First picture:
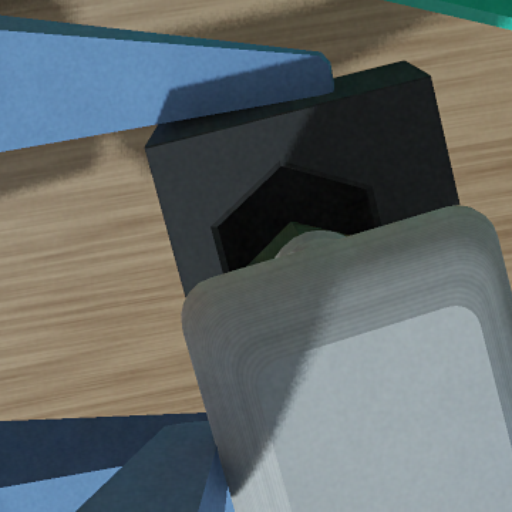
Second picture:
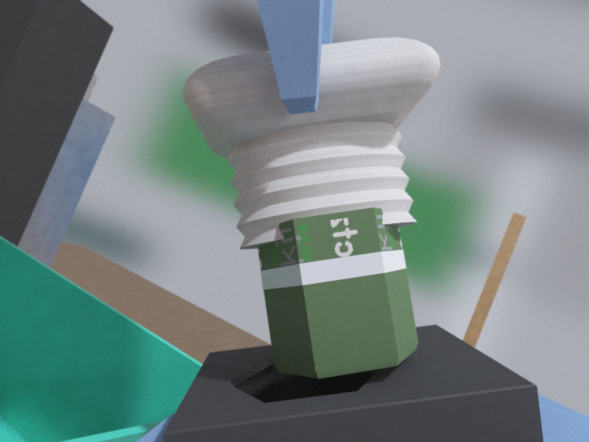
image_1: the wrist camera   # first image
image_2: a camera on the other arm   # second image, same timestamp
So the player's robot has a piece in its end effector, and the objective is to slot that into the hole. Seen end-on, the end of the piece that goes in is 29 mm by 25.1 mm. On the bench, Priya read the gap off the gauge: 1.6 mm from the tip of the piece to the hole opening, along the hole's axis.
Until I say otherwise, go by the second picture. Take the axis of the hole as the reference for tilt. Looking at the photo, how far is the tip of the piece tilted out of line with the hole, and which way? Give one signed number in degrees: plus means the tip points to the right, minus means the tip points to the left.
2°
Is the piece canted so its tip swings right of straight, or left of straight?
Right
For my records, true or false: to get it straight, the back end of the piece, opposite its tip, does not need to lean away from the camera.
True
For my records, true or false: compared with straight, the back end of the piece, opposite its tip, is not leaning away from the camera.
False
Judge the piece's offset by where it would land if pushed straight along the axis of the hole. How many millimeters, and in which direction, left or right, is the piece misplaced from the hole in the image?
8.4 mm, right
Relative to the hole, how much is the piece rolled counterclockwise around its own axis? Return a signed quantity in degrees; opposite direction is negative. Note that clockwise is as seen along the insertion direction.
+1
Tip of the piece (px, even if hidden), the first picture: (312, 302)
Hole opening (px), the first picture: (302, 251)
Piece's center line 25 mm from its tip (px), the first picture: (340, 355)
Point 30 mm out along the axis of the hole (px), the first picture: (315, 318)
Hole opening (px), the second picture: (306, 372)
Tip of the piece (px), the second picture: (347, 360)
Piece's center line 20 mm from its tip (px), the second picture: (332, 260)
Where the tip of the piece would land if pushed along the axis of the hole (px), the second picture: (348, 368)
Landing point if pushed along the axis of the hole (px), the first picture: (311, 299)
